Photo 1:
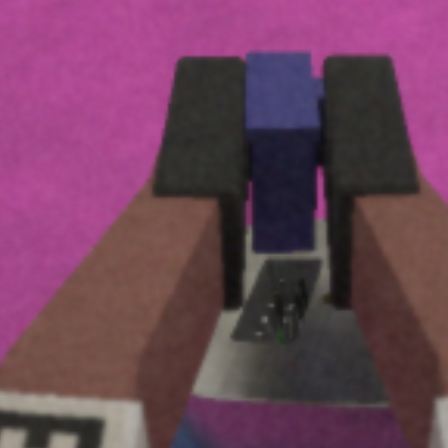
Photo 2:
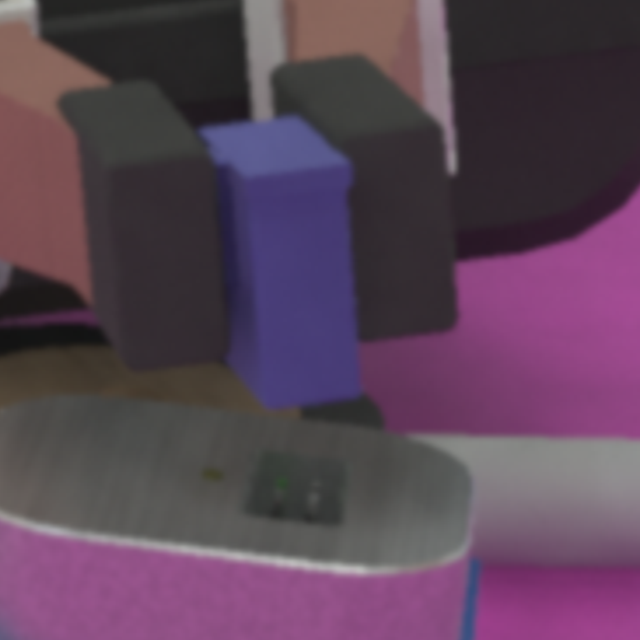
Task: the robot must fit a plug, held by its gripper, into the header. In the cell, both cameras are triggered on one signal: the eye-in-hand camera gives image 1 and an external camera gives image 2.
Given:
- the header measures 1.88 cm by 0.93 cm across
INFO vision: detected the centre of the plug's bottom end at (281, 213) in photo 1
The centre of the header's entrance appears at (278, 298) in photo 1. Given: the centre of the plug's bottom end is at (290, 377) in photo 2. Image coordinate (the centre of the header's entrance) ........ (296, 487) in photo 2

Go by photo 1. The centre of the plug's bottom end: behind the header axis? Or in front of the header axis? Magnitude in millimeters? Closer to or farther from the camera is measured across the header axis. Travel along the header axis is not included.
4.0 mm behind
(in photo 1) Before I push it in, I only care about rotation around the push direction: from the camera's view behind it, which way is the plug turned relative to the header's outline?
Counterclockwise
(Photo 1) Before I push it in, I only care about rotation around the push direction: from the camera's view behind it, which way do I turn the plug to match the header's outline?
Clockwise
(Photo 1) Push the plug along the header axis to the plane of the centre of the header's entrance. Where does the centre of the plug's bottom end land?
(296, 276)
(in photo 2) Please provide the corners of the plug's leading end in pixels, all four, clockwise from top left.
(221, 357), (314, 344), (364, 397), (266, 411)
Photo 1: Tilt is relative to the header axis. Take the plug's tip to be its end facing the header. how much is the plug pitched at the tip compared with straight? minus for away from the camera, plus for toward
-4.3°
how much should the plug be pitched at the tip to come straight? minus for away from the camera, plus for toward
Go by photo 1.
+4.3°
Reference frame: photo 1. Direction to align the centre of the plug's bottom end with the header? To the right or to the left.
left
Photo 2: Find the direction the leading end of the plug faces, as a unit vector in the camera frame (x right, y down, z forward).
[0.12, 0.96, 0.25]
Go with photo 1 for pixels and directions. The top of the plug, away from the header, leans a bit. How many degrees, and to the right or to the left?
9.6° to the right
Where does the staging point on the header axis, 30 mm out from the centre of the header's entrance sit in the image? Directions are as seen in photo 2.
(333, 162)
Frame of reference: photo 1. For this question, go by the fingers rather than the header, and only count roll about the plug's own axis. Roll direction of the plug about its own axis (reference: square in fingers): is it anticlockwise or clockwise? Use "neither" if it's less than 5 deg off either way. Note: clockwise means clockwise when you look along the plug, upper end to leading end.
neither
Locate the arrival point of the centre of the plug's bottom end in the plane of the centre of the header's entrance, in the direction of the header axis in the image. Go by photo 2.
(276, 503)
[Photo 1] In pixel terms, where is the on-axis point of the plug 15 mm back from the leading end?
(280, 125)
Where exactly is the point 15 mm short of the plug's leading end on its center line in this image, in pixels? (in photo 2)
(277, 211)
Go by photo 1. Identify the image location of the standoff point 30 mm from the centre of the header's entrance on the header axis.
(234, 122)
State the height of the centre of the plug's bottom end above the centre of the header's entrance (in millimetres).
11.7
